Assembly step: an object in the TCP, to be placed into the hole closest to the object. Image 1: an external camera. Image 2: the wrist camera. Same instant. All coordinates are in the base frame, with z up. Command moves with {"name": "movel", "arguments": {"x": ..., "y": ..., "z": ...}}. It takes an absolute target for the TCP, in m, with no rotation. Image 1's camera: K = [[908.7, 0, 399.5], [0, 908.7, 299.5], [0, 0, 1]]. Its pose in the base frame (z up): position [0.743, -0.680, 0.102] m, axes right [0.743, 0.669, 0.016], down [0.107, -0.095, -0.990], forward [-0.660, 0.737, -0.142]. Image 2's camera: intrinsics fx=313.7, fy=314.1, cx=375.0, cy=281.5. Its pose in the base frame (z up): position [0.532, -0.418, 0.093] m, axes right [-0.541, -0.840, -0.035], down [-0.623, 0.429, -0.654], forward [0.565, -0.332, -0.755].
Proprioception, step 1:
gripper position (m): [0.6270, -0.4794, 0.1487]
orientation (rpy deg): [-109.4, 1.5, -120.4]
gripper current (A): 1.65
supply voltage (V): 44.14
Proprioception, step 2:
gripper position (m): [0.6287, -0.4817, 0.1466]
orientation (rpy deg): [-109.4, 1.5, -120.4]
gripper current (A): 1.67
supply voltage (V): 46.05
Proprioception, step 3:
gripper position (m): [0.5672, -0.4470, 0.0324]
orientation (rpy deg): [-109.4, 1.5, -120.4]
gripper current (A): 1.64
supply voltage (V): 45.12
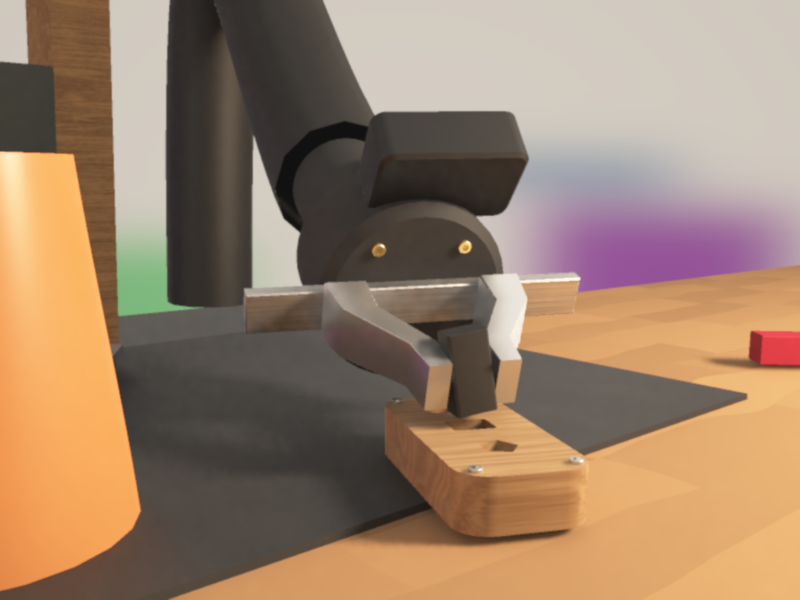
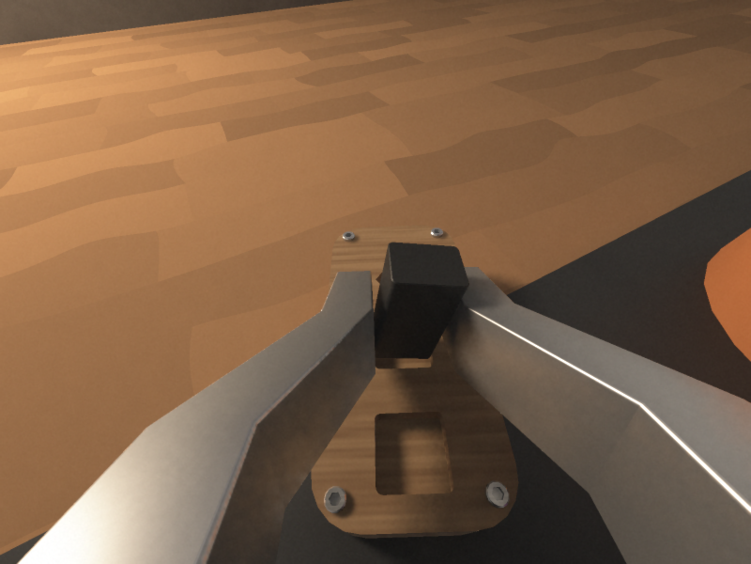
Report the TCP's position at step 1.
[0.6270, -0.4794, 0.1487]
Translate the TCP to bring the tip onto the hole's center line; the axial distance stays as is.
{"name": "movel", "arguments": {"x": 0.5670, "y": -0.4478, "z": 0.0324}}
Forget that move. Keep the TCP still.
{"name": "movel", "arguments": {"x": 0.5672, "y": -0.4470, "z": 0.0324}}
